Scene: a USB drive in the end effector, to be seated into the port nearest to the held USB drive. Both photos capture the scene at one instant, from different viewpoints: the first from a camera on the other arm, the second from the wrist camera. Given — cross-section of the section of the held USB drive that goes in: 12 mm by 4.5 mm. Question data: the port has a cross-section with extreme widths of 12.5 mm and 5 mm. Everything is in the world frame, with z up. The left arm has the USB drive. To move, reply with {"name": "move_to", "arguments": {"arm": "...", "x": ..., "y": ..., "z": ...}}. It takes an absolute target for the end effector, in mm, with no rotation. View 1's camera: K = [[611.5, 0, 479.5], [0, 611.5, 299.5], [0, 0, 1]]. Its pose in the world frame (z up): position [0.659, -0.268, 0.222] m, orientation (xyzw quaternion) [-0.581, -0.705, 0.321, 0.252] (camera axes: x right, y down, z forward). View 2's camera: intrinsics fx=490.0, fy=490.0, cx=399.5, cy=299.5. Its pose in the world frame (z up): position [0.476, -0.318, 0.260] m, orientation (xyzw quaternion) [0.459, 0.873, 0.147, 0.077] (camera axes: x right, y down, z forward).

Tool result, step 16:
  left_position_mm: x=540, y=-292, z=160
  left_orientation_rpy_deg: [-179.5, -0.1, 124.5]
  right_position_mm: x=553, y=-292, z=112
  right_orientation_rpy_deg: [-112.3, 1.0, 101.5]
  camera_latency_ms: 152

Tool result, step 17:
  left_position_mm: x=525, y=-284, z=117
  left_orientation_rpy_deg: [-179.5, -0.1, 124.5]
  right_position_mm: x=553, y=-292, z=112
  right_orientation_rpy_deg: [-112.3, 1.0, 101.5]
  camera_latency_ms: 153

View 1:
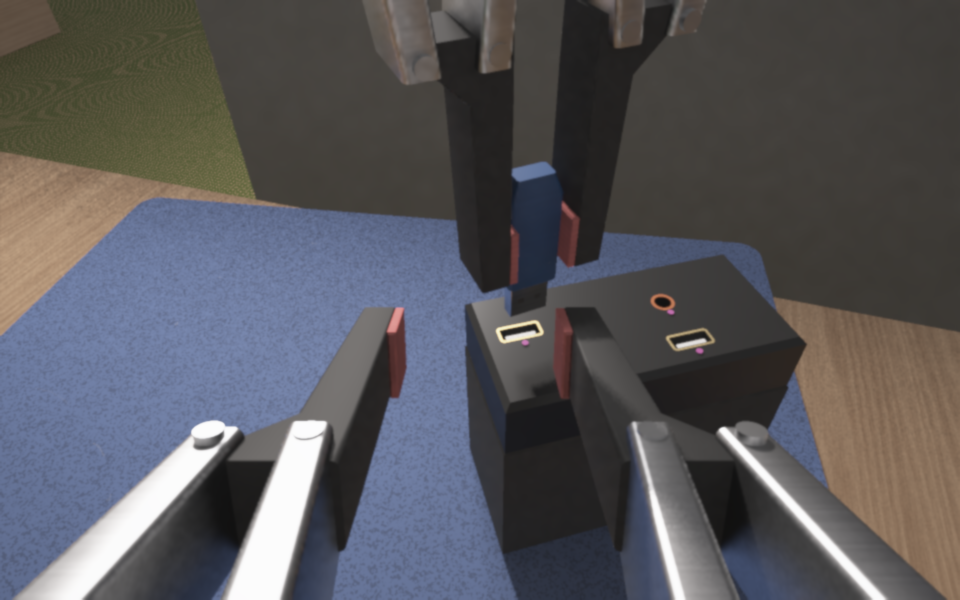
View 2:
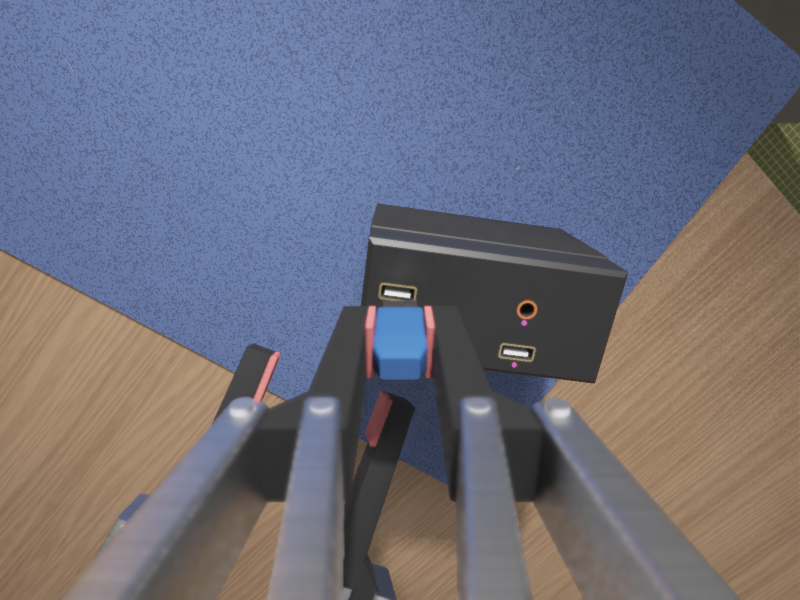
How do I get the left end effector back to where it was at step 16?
{"name": "move_to", "arguments": {"arm": "left", "x": 540, "y": -292, "z": 160}}
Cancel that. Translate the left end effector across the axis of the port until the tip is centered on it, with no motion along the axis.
{"name": "move_to", "arguments": {"arm": "left", "x": 524, "y": -285, "z": 117}}
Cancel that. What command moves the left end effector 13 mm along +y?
{"name": "move_to", "arguments": {"arm": "left", "x": 525, "y": -271, "z": 117}}
